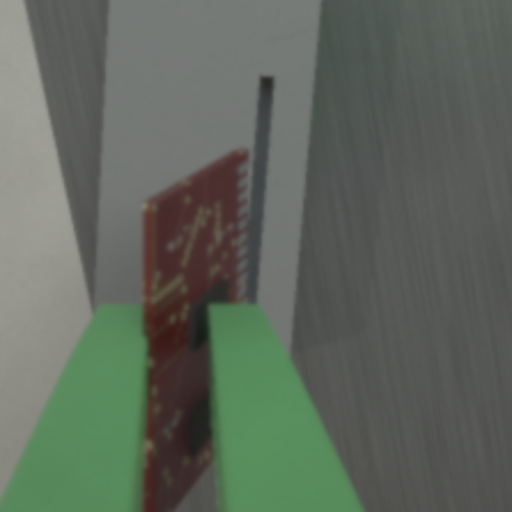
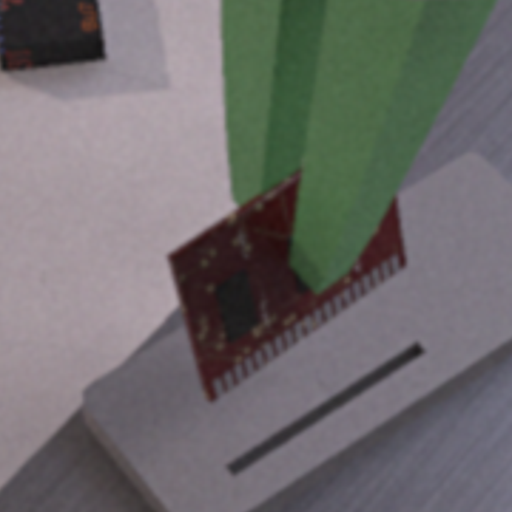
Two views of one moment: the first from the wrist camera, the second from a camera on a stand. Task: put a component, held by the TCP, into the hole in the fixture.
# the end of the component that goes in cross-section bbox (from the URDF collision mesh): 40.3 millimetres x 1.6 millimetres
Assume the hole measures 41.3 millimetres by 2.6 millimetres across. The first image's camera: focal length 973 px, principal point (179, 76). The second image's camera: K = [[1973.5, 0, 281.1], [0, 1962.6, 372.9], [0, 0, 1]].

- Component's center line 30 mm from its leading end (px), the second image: (279, 189)
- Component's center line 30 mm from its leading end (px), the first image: (151, 370)
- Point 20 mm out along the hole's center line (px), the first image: (250, 231)
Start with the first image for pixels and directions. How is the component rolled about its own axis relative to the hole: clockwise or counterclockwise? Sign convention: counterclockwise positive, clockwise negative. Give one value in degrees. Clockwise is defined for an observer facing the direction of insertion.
4
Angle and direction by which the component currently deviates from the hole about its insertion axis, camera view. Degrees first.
4° counterclockwise
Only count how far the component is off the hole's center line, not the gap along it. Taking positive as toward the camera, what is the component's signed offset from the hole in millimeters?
-4.9 mm
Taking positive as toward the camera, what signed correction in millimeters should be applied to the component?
+4.9 mm
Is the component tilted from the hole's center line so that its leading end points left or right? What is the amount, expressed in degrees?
Right, 16 degrees
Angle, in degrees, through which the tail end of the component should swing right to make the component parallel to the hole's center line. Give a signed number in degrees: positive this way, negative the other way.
16
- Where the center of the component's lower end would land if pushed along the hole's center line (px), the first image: (254, 221)
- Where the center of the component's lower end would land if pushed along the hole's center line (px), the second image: (303, 422)
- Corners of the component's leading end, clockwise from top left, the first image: (238, 148), (249, 149), (244, 417), (234, 415)
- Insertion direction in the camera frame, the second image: [-0.02, 0.50, 0.87]
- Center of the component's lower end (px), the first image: (241, 285)
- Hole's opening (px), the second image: (327, 407)
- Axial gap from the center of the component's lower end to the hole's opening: 29.7 mm
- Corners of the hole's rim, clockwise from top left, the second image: (224, 465), (417, 341), (426, 351), (233, 476)
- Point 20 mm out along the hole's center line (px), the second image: (331, 347)
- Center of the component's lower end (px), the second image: (308, 331)
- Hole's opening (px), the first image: (257, 194)
